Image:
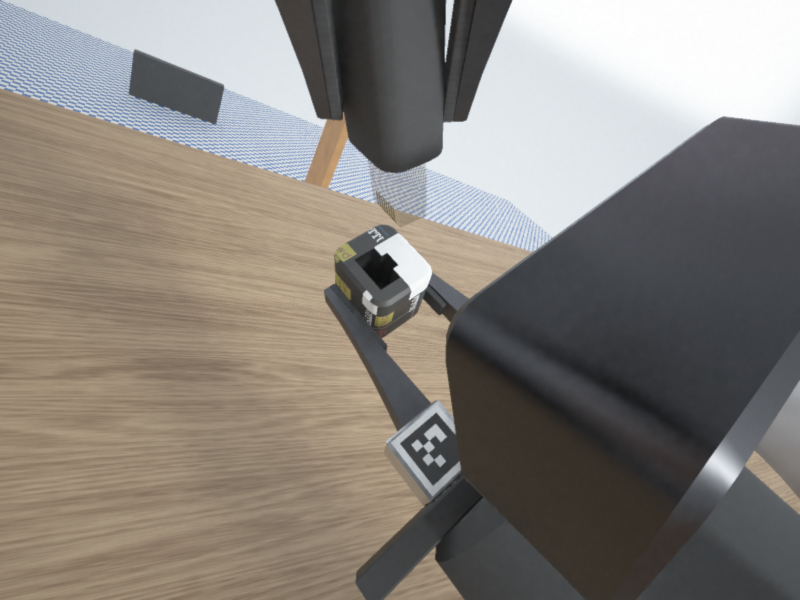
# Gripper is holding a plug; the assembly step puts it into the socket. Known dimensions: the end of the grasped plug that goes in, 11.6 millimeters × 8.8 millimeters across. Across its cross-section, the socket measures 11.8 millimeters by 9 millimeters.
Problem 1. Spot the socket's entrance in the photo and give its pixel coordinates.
[377, 268]

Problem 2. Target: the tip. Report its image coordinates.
[399, 208]

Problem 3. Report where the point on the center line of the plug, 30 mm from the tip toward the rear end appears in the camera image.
[387, 59]

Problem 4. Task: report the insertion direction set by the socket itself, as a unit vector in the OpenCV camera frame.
[-0.12, 0.47, 0.87]

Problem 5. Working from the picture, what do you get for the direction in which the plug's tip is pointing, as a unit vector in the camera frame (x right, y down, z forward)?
[0.06, 0.62, 0.78]

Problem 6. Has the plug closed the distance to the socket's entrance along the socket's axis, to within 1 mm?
no

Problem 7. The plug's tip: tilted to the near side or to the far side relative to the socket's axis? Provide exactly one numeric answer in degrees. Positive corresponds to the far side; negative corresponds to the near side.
-9

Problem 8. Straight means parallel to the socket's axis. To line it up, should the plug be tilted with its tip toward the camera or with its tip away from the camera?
Tilt it 9° with its tip away from the camera.

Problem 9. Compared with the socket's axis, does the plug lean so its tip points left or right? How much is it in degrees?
right, 11 degrees

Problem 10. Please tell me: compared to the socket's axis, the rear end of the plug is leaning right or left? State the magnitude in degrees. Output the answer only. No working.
left, 11 degrees

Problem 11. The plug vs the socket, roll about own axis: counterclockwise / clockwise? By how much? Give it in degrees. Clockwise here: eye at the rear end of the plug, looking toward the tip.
clockwise, 8 degrees

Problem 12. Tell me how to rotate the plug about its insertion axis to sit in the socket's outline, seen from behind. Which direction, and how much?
Counterclockwise, 8 degrees
